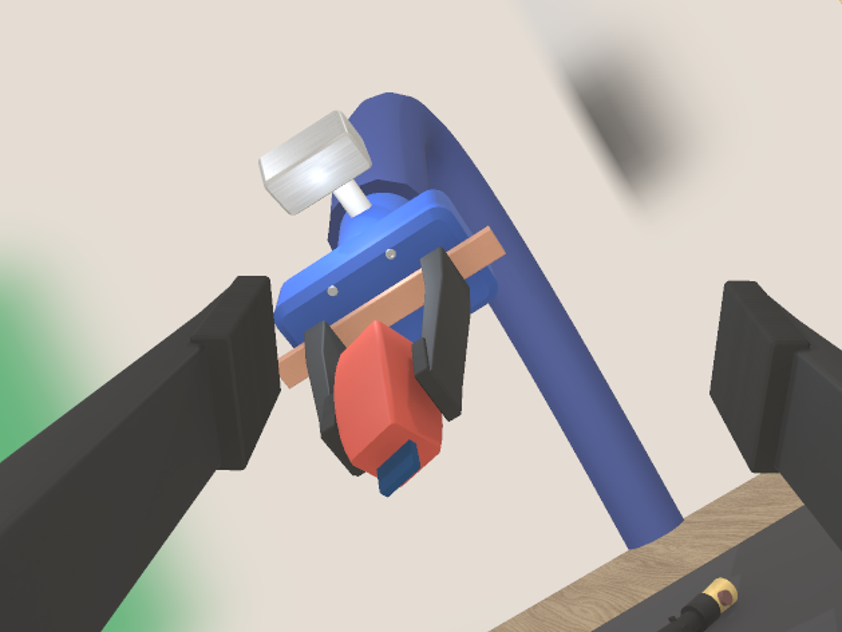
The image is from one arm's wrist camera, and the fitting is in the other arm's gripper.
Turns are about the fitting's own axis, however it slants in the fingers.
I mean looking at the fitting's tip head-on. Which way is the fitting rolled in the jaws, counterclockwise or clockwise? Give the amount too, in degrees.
counterclockwise, 16°
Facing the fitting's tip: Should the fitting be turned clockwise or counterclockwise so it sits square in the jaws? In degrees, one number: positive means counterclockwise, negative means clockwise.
-16
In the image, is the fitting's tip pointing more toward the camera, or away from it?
toward
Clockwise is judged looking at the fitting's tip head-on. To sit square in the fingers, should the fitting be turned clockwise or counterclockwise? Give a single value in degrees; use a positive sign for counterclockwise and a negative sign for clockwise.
-16
